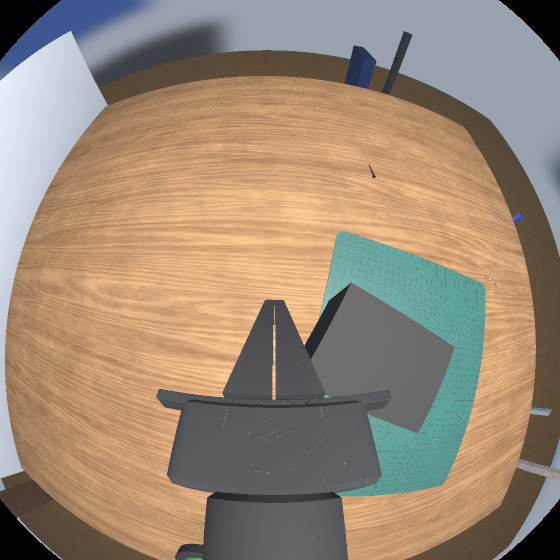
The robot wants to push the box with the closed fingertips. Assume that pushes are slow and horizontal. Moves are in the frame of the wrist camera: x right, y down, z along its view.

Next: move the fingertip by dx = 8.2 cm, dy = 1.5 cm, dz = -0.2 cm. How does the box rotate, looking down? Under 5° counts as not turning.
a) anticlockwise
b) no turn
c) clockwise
c

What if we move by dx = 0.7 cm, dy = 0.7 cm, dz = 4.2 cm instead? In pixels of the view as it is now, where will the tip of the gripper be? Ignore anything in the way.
(282, 305)

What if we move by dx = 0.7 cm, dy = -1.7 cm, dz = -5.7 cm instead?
(285, 279)

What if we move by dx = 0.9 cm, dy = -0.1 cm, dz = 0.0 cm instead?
(286, 301)

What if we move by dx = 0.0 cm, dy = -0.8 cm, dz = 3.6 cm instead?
(275, 289)
